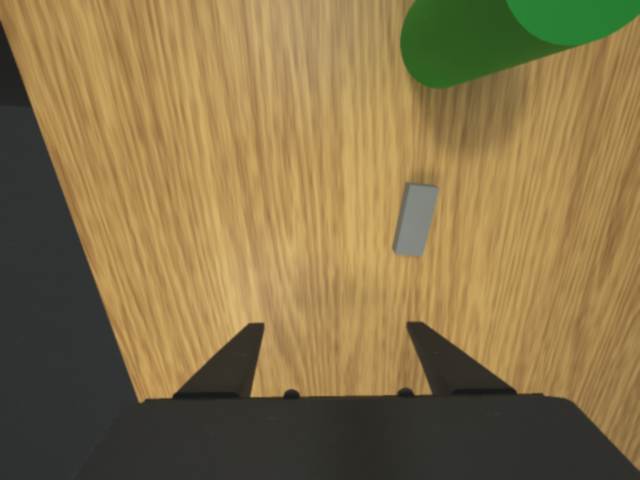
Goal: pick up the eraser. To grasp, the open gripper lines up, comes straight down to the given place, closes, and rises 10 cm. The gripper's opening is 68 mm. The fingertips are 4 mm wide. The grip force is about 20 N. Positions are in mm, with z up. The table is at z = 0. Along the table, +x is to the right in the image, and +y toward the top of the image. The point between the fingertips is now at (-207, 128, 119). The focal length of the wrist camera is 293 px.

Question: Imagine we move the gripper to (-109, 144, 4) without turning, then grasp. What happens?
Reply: A finger hits the eraser on the way in.

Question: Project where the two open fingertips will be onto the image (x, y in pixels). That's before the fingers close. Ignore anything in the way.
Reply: (403, 222) and (484, 222)

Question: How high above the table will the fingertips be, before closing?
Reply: 4 mm
